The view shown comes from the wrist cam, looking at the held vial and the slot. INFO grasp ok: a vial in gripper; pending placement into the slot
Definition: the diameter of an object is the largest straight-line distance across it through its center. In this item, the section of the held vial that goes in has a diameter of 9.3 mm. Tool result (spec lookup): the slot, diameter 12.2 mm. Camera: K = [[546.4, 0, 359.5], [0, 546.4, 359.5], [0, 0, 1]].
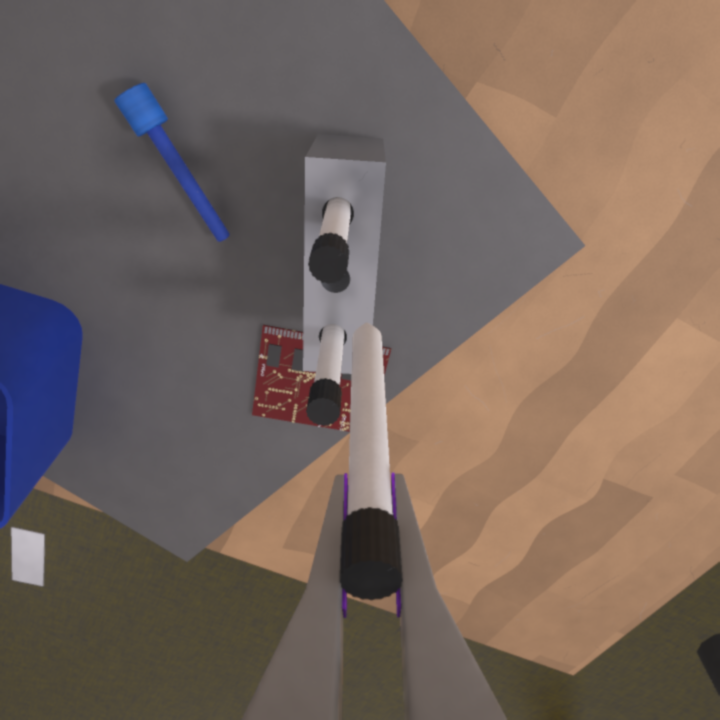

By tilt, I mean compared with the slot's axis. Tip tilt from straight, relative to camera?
2° toward the camera.

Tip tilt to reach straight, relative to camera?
2° away from the camera.

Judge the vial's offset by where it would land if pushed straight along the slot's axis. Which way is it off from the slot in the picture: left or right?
Right

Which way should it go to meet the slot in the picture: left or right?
Left
